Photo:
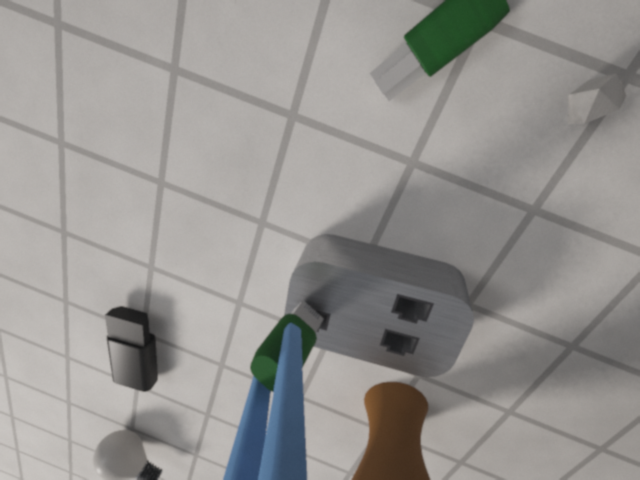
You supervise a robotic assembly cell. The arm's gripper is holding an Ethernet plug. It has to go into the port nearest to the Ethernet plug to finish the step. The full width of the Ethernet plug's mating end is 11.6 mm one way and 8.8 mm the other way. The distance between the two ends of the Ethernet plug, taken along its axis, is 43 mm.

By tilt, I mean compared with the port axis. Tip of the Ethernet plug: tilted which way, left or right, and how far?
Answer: 6° to the right
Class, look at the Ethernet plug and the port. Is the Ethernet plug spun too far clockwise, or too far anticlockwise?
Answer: clockwise
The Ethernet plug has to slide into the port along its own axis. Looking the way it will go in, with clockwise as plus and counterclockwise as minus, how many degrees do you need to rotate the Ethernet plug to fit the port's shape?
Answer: -27°
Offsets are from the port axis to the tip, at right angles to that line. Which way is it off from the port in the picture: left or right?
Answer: Left
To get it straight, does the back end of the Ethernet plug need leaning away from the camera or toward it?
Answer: Away from the camera
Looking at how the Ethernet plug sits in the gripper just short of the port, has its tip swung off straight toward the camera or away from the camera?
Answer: Its tip has swung 10° away from the camera.
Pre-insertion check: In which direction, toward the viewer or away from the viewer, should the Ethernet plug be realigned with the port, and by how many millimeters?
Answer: Away from the viewer, 4 mm
